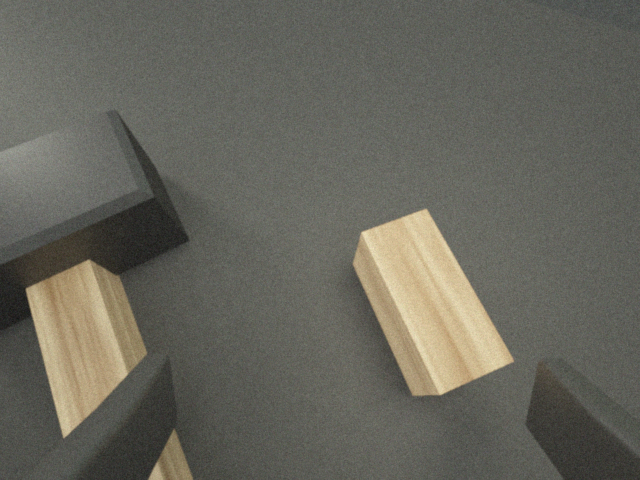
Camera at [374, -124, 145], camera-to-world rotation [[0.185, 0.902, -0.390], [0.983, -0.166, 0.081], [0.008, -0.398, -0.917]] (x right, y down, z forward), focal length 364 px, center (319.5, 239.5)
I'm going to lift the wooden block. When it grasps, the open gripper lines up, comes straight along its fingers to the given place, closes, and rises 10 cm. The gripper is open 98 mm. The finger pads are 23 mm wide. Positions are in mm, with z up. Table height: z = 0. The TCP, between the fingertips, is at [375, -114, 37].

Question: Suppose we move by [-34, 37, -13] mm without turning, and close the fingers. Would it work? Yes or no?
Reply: Yes
